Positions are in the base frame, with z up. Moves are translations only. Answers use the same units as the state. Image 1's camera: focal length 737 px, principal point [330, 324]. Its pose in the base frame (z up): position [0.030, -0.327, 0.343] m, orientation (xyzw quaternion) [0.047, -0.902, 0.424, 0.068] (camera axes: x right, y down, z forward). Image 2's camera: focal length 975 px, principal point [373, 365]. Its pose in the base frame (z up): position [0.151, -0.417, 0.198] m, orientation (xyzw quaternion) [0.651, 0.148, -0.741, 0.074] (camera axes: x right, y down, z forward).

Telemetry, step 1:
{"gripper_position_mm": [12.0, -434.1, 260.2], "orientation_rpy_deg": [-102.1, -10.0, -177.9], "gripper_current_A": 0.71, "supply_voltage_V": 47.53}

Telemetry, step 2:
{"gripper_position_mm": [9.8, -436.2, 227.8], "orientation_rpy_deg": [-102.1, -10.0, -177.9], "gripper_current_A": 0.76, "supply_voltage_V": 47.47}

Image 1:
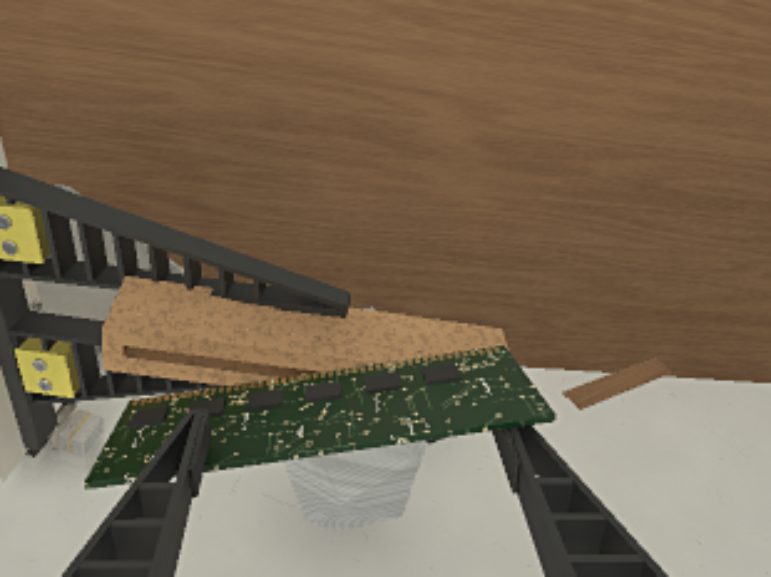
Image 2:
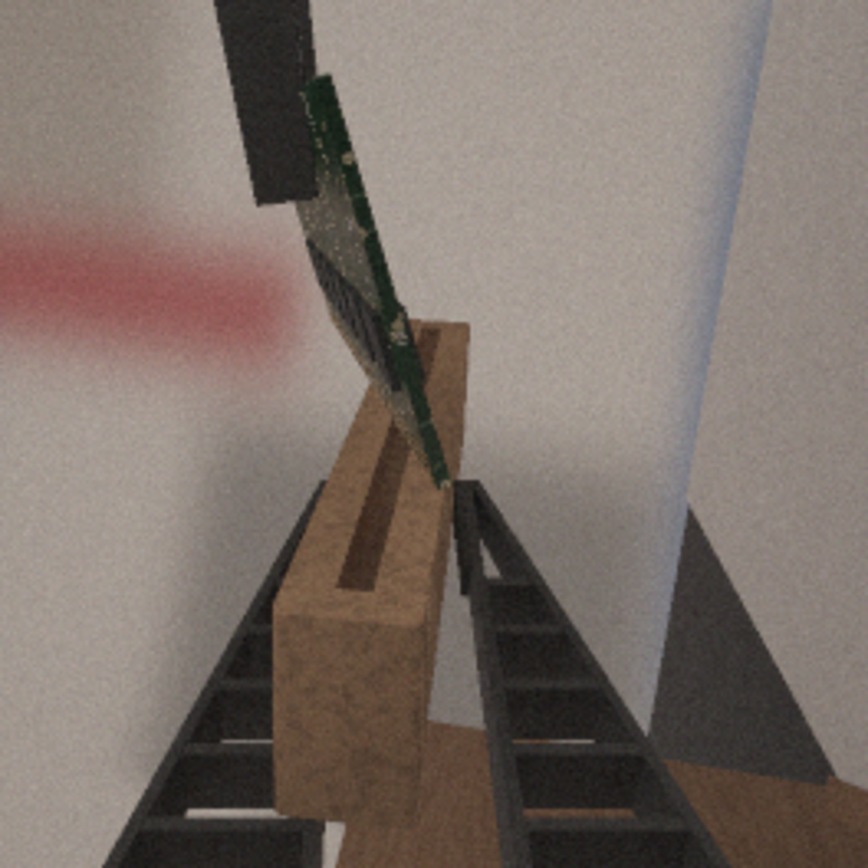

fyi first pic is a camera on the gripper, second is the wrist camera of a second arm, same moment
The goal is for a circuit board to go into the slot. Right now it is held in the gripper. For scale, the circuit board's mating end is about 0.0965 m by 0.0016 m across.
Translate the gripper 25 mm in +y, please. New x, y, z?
[9.8, -411.2, 227.8]
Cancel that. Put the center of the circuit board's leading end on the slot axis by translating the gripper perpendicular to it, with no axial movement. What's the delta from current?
[0.9, 0.3, -5.2]
